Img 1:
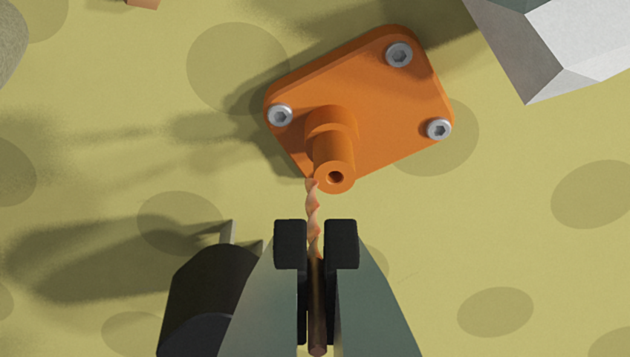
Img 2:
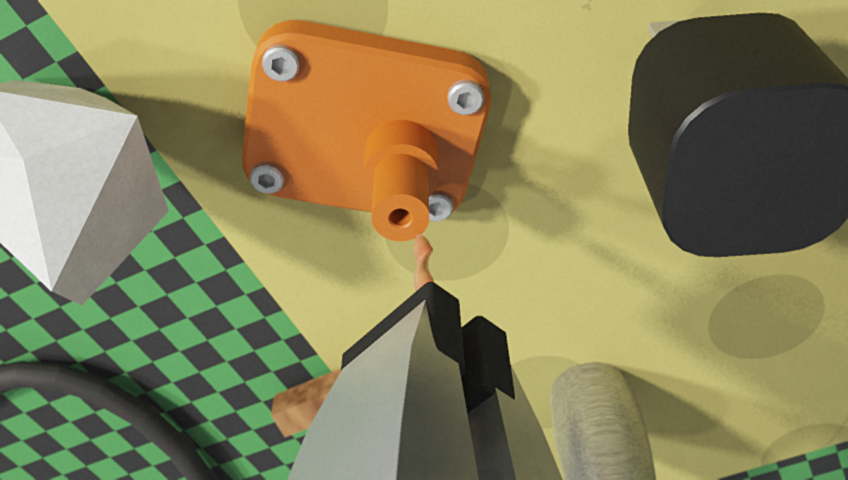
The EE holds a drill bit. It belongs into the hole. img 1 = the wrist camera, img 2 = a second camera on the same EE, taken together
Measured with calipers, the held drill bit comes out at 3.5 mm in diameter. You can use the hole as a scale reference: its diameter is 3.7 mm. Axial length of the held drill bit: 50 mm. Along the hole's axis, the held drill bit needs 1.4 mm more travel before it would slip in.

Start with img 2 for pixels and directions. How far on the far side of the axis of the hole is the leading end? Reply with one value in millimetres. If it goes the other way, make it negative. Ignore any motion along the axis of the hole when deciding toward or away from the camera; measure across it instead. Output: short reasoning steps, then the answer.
Img 2: leading end at (423, 240), hole at (400, 218)
Img 1: leading end at (311, 180), hole at (334, 177)
Let g be the gap along the axis, d the offset away from img 2's camera, and s the offset to the right in img 2
s ≈ 4.0 mm
In img 2 it looks 3.9 mm out along the axis: 0.58 g + 0.81 d - 0.02 s = 3.9
In img 1 it looks 0.3 mm out along the axis: 0.6 g - 0.64 d + 0.48 s = 0.3
Solving: g = 1.4 mm, d = 3.9 mm
Answer: 3.9
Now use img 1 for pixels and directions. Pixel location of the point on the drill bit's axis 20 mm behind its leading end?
(313, 237)
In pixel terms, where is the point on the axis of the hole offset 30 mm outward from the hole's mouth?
(341, 267)
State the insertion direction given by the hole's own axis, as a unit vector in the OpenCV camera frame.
[-0.02, -0.60, 0.80]
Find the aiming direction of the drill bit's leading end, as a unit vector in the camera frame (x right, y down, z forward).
[-0.02, -0.60, 0.80]
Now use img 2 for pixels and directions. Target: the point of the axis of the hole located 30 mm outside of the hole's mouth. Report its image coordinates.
(399, 336)
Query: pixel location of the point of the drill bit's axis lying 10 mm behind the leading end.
(424, 276)
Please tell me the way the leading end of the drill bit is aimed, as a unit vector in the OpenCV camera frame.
[-0.01, -0.60, 0.80]
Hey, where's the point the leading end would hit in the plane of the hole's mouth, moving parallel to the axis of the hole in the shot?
(423, 235)
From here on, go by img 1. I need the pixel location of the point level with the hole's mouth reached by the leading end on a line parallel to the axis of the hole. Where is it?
(311, 177)
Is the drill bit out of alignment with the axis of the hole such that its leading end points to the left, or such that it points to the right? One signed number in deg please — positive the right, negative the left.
0
